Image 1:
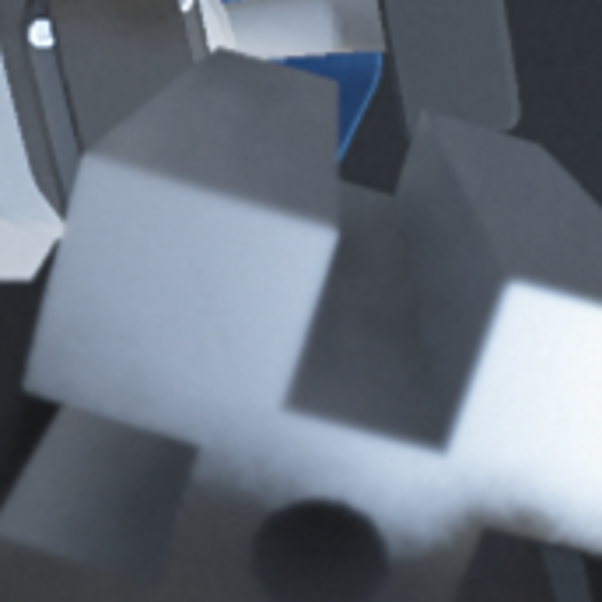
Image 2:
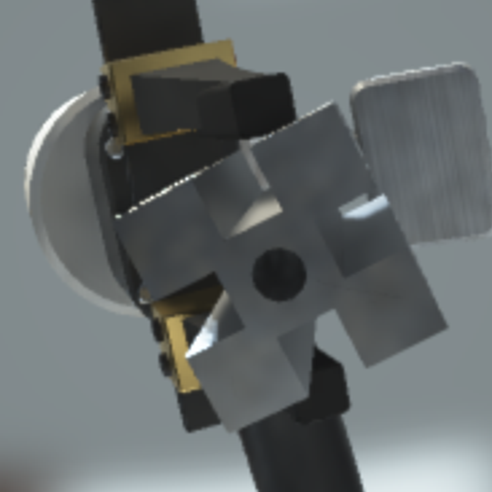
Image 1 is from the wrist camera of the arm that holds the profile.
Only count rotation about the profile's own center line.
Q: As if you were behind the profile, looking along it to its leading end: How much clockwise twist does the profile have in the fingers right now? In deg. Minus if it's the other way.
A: 17
